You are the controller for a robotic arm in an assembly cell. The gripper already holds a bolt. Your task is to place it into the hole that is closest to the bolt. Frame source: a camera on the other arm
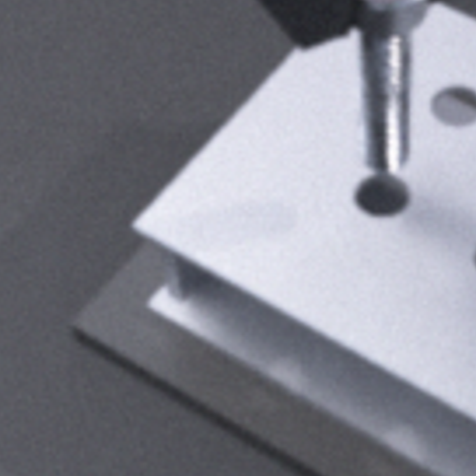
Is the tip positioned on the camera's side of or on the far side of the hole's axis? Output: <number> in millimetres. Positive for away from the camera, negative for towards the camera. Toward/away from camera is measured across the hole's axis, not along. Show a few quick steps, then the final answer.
Tip at (384, 155), hole at (382, 195)
Gap along the axis ≈ 10.8 mm
Pushed straight in, it lands at (383, 197)
Its miss has a component of 2.6 px towards the camera
Scale that way ≈ 4.8 px/mm
Offset = 2.6 / 4.8 = 0.5 mm
So: -0.5
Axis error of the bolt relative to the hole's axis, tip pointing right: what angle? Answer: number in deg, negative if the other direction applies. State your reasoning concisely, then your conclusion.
Tip at (384, 155)
30 mm back along its center line: (384, 20)
If it were straight, that would be at (384, 20)
The difference has a component of 0.0 px left
At about 7.01 px/mm, that's 0.0 / 7.01 = 0.0 mm
Its back end leans asin(0.0 / 30) = 0° that way
So: 0
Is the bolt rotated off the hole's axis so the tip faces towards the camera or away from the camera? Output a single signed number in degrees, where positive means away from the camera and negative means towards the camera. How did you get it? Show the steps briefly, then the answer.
If it were straight, the bolt would be seen about 40° from end-on
It's seen about 40° from end-on
Its back end leans 40 - 40 = 0°
So: 0
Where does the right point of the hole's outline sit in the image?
(410, 195)
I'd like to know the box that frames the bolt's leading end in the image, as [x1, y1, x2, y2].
[359, 137, 408, 174]
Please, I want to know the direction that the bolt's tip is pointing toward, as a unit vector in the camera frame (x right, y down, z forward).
[0.06, 0.57, 0.82]
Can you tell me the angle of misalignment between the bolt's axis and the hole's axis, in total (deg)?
0°
